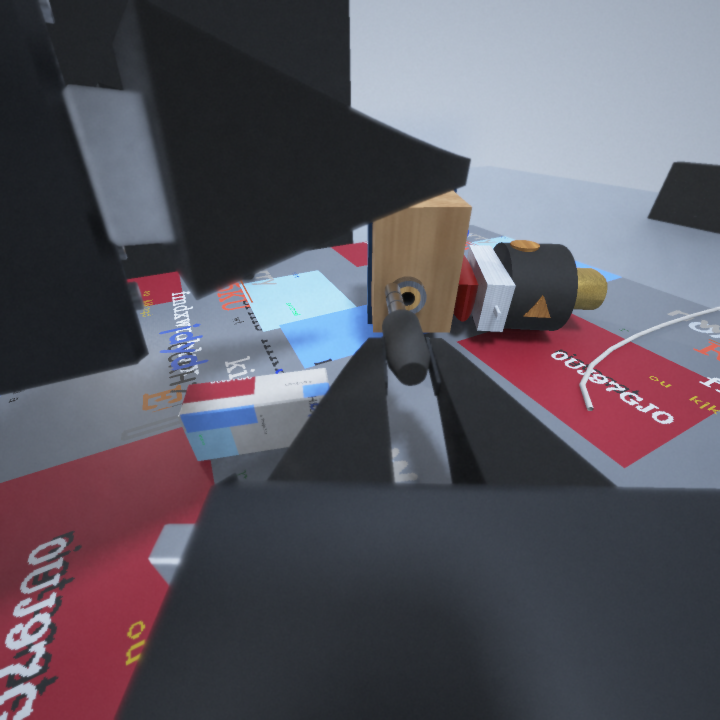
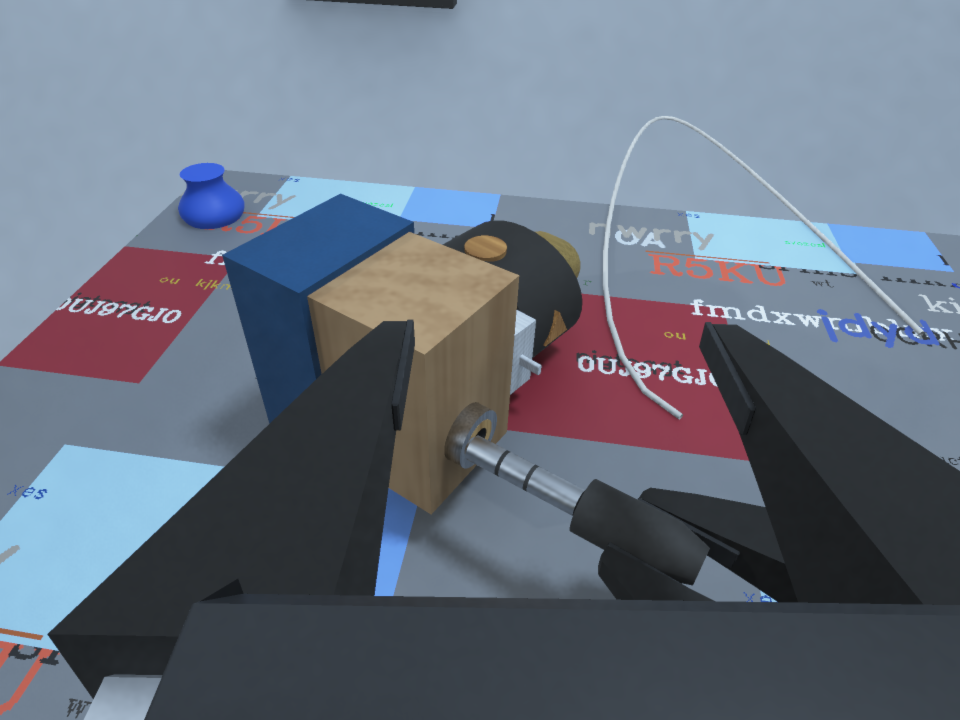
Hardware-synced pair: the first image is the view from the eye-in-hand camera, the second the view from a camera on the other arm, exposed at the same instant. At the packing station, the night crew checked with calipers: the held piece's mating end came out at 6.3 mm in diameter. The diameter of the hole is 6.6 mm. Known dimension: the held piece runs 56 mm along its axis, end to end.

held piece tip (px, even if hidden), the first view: (391, 289)
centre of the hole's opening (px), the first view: (407, 298)
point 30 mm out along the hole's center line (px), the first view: (416, 336)
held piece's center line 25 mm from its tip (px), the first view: (398, 318)
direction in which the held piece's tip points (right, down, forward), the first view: [-0.02, -0.59, 0.81]
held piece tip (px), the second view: (469, 446)
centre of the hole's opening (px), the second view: (478, 439)
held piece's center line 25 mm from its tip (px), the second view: (563, 494)
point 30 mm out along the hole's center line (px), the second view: (585, 497)
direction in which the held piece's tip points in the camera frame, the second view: [-0.83, -0.38, 0.41]
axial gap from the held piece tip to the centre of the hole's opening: 2.1 mm
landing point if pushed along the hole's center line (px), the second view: (462, 442)
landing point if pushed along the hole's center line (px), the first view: (391, 286)
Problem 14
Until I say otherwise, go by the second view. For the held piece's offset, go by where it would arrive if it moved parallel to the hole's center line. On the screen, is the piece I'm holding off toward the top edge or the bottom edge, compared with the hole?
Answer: bottom
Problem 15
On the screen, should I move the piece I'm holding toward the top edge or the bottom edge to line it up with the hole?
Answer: top
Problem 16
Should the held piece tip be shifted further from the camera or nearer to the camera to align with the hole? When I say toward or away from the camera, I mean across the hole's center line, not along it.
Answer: further
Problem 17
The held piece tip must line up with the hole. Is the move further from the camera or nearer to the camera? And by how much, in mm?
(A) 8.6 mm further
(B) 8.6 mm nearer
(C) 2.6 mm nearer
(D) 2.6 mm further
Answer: A
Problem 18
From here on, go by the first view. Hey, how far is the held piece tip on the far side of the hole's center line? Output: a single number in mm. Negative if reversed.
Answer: -7.1
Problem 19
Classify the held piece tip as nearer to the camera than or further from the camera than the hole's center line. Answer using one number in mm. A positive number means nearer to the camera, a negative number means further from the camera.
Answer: 7.1
